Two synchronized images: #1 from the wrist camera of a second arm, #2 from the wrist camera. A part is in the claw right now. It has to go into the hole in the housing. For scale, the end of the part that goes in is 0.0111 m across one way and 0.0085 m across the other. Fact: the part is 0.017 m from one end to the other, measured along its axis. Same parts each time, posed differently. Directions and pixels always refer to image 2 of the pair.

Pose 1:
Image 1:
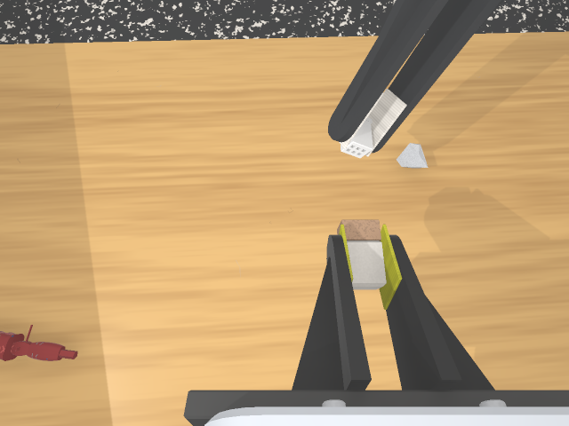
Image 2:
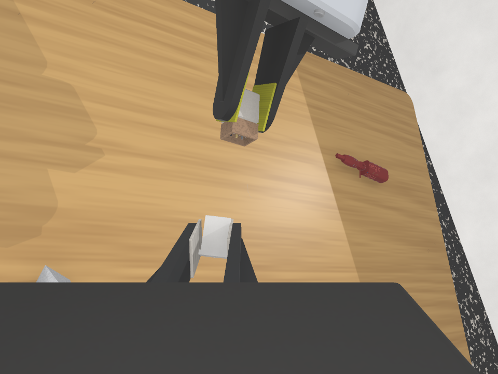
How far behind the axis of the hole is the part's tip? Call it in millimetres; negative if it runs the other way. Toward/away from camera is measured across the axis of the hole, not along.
+4
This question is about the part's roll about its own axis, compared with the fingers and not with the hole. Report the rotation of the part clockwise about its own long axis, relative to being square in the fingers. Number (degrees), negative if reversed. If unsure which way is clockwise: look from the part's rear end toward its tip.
+5.2
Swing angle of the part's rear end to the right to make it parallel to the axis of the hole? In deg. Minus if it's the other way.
+3.2
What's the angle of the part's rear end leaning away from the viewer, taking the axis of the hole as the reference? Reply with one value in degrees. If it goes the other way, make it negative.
+1.4
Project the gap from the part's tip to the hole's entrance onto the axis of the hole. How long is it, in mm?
36 mm

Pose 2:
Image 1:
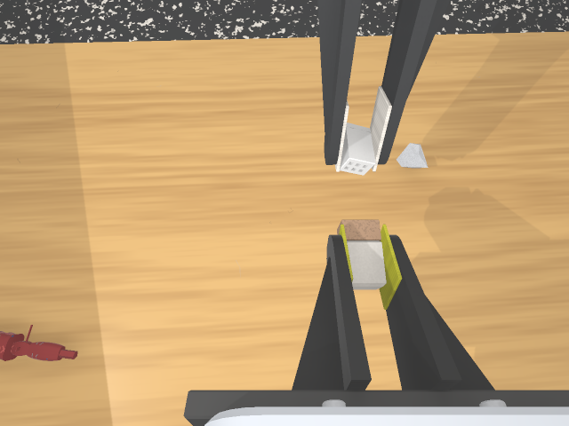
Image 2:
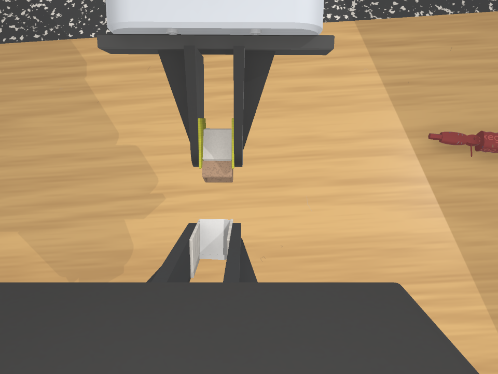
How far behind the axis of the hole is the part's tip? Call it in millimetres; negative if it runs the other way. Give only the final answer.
-8
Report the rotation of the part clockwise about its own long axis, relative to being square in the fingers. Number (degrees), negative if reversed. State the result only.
-18.2
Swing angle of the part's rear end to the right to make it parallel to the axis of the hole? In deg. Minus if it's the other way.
-0.1
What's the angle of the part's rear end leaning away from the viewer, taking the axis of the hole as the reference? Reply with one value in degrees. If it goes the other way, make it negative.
+5.7
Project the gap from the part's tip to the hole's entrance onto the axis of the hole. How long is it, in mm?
20 mm
